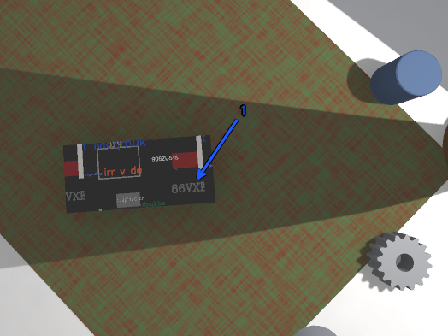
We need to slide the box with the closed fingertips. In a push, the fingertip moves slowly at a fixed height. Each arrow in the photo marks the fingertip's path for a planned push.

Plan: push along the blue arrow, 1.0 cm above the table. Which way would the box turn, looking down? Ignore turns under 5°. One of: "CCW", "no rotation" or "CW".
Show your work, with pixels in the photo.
The push goes from [236, 120] to [198, 177].
In the photo, it goes mostly down.
The center of mass is at [140, 173].
The push's line passes right of the center of mass.
Pushing down, right of the center of mass, turns it clockwise.
Answer: CW
